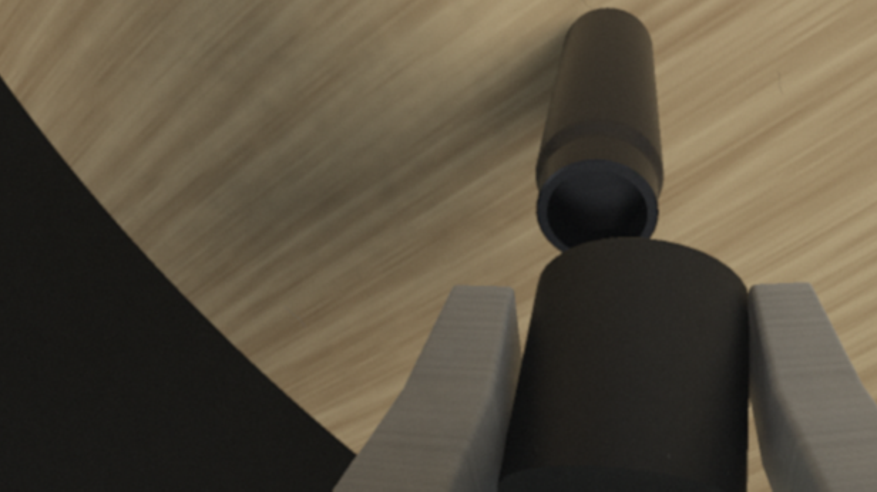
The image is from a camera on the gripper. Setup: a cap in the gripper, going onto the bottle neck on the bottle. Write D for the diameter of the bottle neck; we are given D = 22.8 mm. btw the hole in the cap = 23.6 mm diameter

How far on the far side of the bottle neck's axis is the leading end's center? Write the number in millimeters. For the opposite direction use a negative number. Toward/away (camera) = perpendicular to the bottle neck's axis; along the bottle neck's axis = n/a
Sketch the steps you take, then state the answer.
Leading end at (643, 300), bottle neck at (597, 214)
Gap along the axis ≈ 40.6 mm
Pushed straight on, it lands at (638, 155)
Its miss has a component of 59.8 px to the near side
Scale that way ≈ 4.79 px/mm
Offset = 59.8 / 4.79 = 12.5 mm
=> -12.5

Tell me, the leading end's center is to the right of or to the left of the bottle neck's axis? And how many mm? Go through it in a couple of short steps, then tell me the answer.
Leading end at (643, 300), bottle neck at (597, 214)
Gap along the axis ≈ 40.6 mm
Pushed straight on, it lands at (638, 155)
Its miss has a component of 40.5 px right
Scale that way ≈ 5.57 px/mm
Offset = 40.5 / 5.57 = 7.3 mm
=> 7.3 mm right

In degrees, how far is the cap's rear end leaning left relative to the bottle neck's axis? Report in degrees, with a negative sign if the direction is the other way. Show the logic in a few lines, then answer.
Leading end at (643, 300)
20 mm back along its center line: (628, 440)
If it were straight, that would be at (646, 411)
The difference has a component of 16.1 px left
At about 8.88 px/mm, that's 16.1 / 8.88 = 1.8 mm
Its rear end leans asin(1.8 / 20) = 5° that way, so its leading end points right
=> 5

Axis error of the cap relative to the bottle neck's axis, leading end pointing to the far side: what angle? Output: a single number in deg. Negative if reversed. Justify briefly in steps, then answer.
If it were straight, the cap would be seen about 39° from end-on
It's seen about 57° from end-on
Its rear end leans 57 - 39 = 18° to the far side, so its leading end points to the near side
=> -18
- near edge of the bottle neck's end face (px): (597, 162)
